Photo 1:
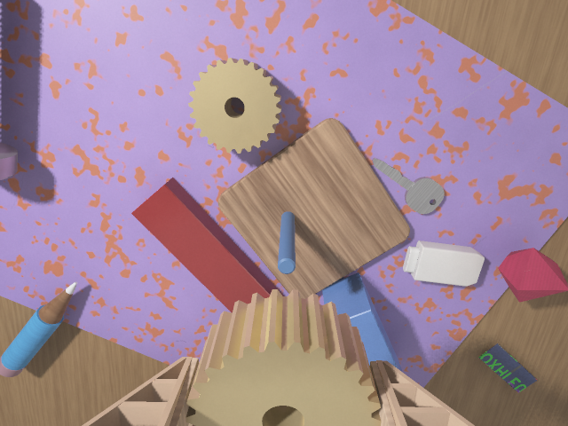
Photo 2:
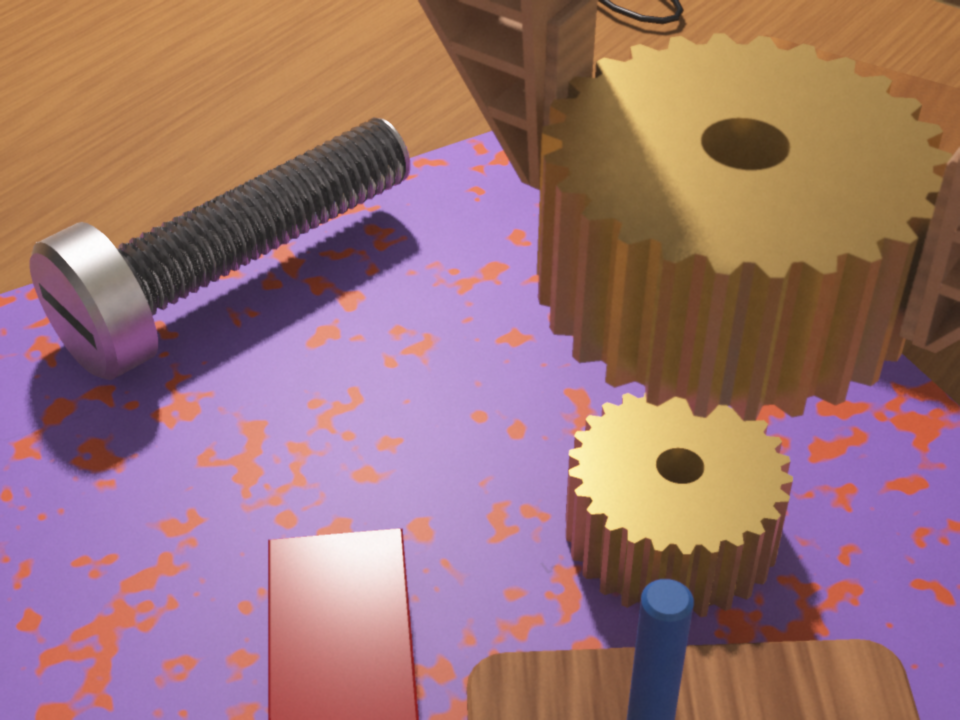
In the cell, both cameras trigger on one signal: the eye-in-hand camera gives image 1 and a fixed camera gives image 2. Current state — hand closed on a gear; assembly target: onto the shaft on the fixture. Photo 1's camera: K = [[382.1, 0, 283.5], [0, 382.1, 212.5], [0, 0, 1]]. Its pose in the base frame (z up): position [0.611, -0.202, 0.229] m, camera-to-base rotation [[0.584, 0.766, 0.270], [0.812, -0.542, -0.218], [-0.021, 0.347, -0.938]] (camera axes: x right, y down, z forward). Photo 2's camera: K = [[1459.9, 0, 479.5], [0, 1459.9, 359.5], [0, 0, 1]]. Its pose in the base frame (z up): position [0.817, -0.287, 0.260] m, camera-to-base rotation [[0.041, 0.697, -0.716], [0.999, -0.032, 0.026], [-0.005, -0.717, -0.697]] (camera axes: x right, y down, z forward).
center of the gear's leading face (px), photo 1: (284, 358)
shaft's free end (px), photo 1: (286, 267)
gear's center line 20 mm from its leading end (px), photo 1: (283, 413)
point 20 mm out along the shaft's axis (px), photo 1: (285, 290)
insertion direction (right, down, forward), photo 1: [0.02, -0.35, 0.94]
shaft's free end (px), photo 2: (667, 597)
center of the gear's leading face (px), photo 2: (722, 285)
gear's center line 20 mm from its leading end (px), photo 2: (742, 160)
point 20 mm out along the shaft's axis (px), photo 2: (679, 516)
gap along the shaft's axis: 63.6 mm
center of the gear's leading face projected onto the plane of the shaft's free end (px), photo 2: (678, 584)
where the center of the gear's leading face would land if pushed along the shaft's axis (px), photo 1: (287, 260)
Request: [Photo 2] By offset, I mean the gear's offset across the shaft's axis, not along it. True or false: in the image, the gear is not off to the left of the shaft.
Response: True
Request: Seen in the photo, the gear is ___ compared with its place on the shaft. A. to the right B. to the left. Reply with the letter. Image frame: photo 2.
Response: A
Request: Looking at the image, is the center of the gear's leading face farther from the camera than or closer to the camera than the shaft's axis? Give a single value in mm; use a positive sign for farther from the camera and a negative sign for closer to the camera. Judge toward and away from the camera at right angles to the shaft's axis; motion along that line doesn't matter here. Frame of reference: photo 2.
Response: 2.9
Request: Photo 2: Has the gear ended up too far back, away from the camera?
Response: Yes
